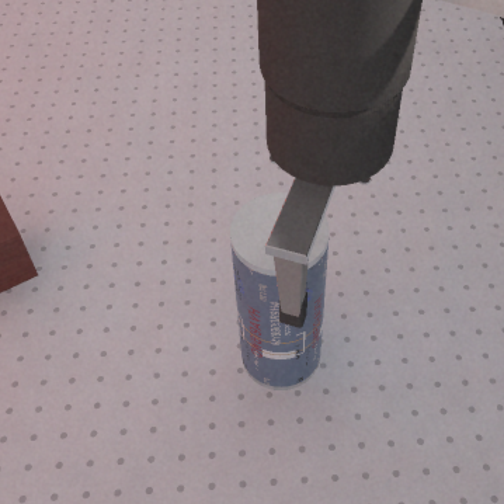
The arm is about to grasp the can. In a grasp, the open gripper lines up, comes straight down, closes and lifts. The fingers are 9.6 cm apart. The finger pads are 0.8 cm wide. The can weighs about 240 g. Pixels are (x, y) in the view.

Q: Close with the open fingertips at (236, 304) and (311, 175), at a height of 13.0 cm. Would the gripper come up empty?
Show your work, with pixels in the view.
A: Way in: clear.
The fingers overlap it by 0.4 cm from their tips.
Width at the pads: 5.2 cm
Once gripped, the pads press on it head-on.
Weight: about 240 g
Center of mass: (280, 298), 0.1 cm horizontally from the middle of where it's gripped
The pads can hold that.
Answer: No
